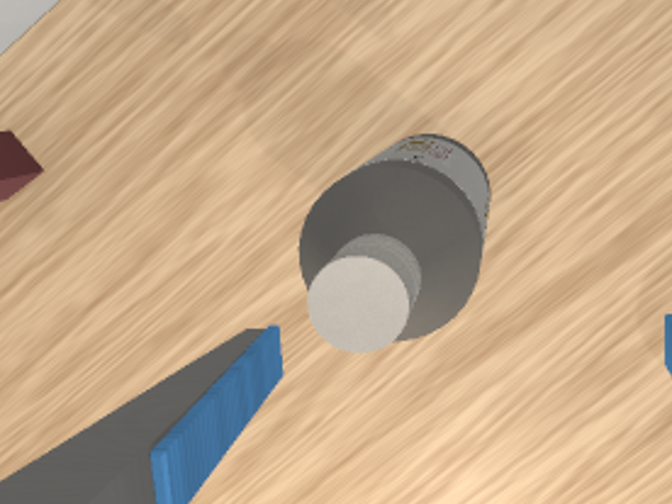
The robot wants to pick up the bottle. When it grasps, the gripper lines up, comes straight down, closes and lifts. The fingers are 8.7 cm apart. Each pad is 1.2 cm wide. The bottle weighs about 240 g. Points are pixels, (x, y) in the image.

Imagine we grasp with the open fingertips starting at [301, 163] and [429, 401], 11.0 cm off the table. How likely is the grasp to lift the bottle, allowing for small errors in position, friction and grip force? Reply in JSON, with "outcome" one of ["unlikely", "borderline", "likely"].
{"outcome": "likely"}
